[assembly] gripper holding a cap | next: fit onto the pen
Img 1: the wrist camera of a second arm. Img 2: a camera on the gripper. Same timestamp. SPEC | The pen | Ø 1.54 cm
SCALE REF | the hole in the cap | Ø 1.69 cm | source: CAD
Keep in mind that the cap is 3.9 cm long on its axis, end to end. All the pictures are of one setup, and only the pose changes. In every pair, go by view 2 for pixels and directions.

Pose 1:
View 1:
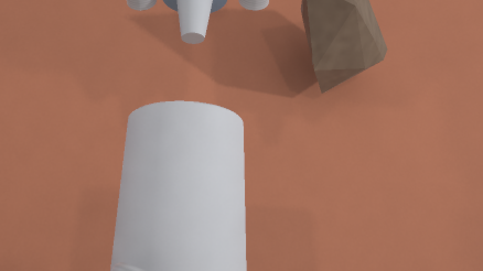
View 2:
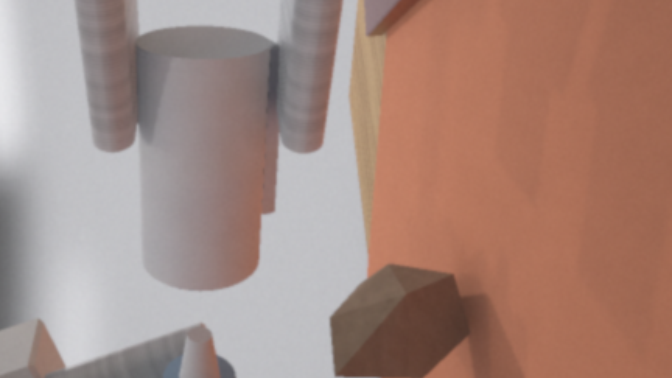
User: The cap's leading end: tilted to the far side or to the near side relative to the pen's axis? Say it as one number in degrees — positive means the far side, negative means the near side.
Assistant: 0
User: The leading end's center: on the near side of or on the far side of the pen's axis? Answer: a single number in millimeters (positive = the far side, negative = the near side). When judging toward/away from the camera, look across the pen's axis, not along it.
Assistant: -0.6
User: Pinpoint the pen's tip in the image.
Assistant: [199, 334]
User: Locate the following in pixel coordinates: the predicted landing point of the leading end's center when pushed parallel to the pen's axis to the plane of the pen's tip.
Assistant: [200, 336]
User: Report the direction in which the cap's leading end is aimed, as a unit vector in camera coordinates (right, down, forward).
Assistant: [-0.02, 0.92, 0.39]

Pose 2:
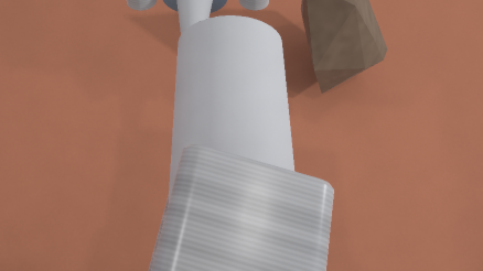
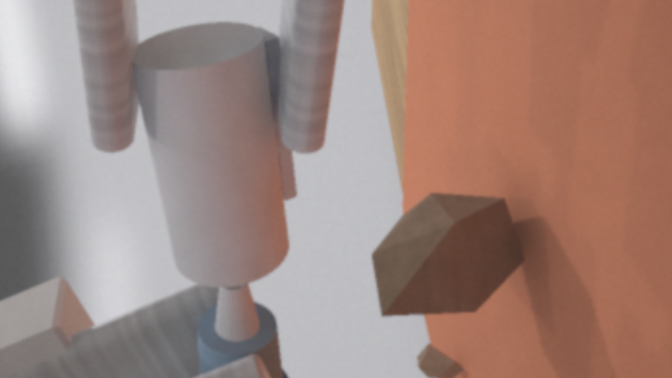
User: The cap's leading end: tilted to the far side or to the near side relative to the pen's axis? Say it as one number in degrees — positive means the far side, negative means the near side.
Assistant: 0
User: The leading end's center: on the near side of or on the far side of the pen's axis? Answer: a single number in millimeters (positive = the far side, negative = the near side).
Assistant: 7.4
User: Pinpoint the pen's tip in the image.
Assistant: [233, 281]
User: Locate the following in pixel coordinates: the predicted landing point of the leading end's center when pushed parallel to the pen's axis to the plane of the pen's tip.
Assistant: [231, 255]
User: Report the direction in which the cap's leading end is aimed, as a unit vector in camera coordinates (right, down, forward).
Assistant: [0.15, 0.88, 0.45]

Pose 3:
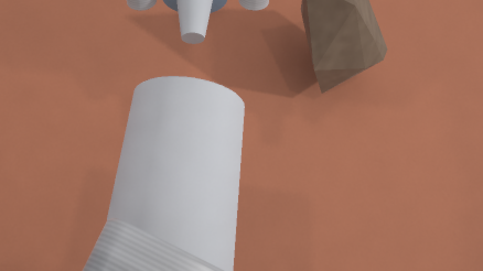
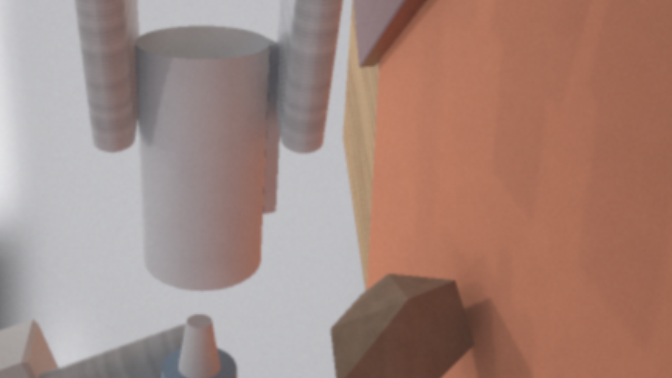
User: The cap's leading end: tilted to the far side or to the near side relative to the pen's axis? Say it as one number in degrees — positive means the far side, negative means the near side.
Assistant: 5
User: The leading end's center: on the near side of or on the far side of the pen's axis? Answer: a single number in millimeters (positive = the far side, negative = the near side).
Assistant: -0.2
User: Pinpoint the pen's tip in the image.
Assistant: [199, 320]
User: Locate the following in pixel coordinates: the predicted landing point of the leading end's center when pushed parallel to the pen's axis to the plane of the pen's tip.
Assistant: [202, 321]
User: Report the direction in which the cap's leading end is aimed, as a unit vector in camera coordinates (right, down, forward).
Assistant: [-0.01, 0.92, 0.39]
